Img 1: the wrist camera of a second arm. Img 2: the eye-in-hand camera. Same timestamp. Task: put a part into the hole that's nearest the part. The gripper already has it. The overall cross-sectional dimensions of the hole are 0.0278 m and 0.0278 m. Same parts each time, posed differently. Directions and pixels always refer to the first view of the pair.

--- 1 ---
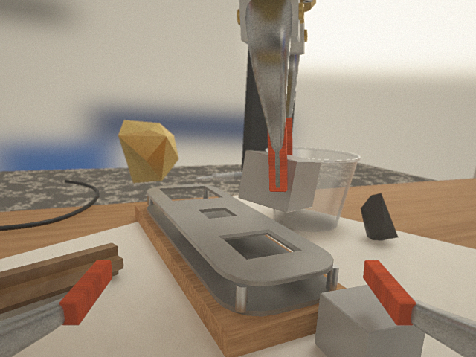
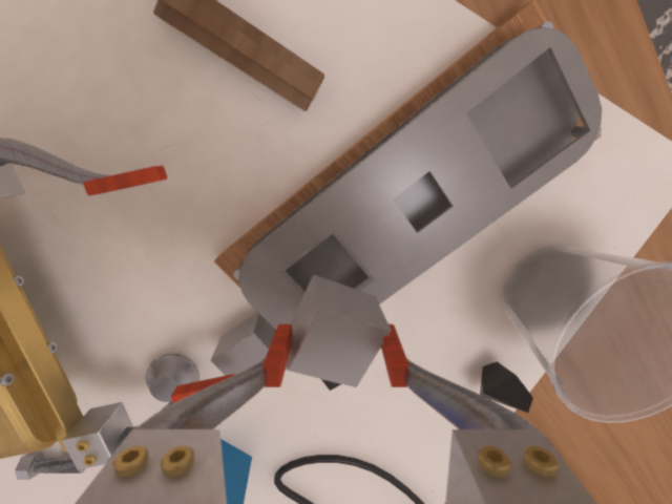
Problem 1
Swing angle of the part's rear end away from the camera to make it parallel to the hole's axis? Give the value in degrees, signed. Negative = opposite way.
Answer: -3.6

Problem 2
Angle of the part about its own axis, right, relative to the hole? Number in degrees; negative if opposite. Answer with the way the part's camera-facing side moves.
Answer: 27.4
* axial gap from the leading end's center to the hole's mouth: 22 mm

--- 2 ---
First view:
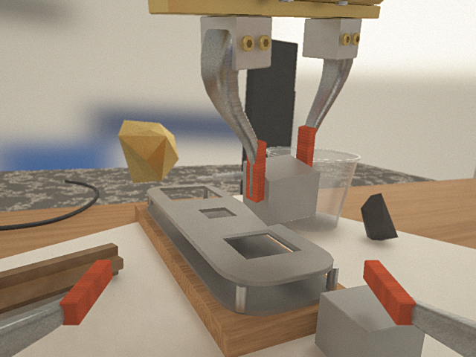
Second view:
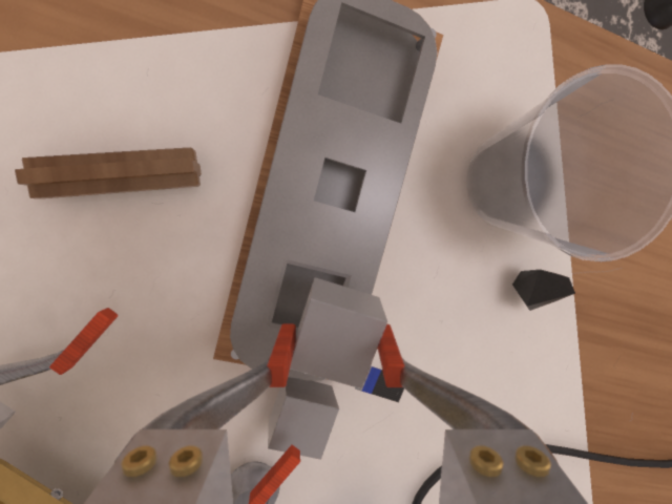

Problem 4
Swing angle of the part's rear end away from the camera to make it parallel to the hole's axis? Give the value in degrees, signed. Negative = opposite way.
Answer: 12.1

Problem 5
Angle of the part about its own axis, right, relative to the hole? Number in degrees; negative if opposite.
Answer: -1.8
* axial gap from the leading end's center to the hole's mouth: 17 mm

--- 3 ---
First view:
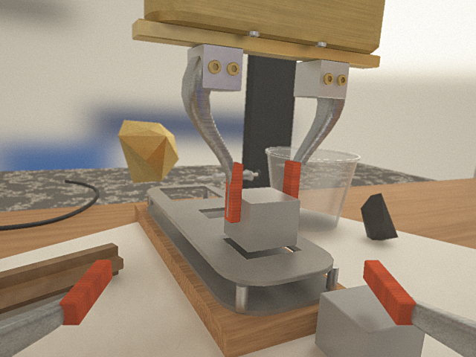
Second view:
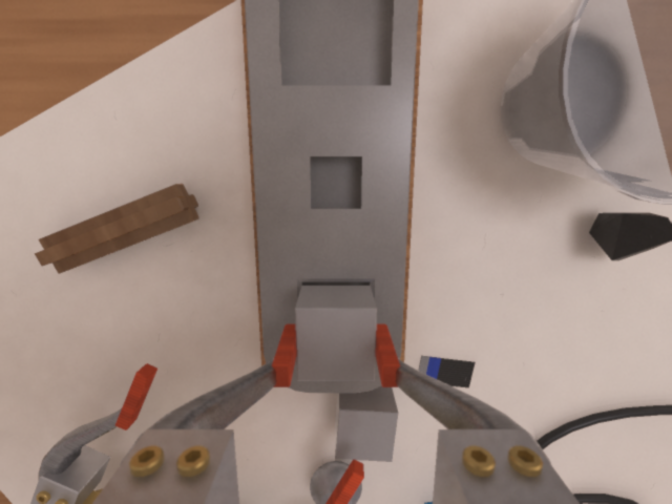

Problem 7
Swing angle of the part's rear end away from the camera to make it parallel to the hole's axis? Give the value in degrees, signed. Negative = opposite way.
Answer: 0.0

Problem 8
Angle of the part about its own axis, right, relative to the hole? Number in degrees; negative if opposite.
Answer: 0.0
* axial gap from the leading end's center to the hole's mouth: 2 mm

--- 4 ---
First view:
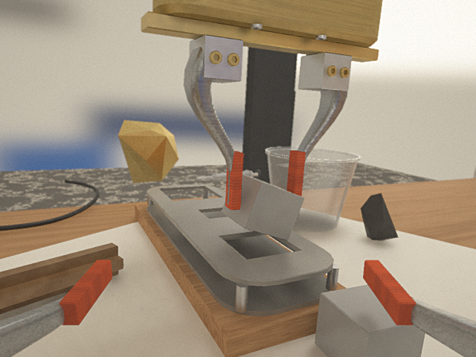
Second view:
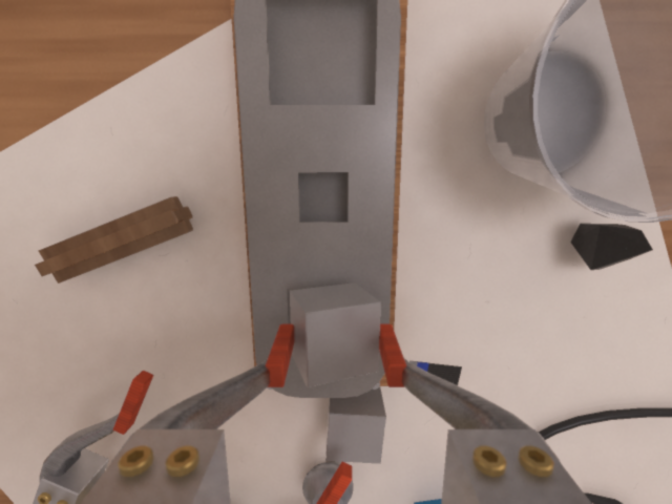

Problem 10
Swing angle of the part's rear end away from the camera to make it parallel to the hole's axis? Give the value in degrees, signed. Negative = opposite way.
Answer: -11.0

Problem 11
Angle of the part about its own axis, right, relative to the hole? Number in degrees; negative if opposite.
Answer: -0.1
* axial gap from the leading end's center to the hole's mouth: 7 mm

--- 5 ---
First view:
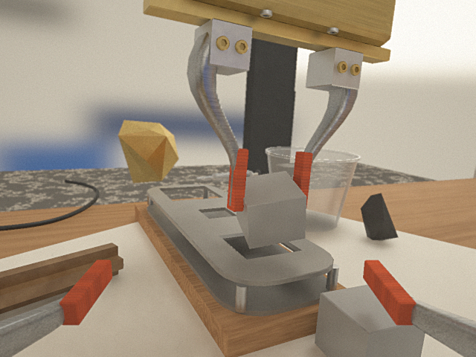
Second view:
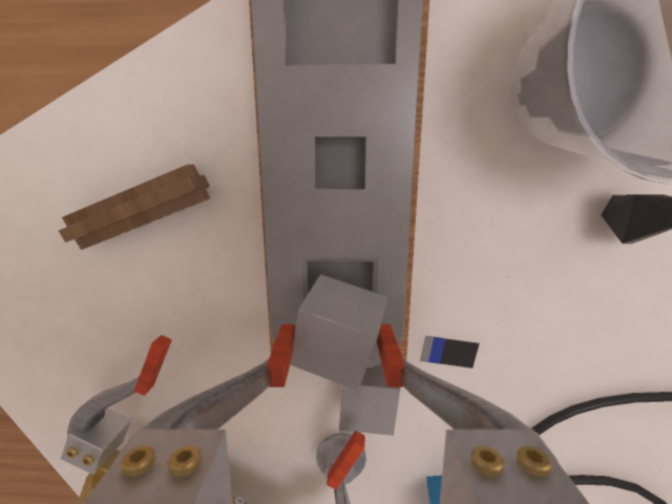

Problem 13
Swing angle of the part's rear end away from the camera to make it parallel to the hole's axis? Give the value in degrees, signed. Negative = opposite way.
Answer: 16.3

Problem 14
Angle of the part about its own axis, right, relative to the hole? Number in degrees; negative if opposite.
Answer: -13.9
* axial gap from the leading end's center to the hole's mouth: 9 mm
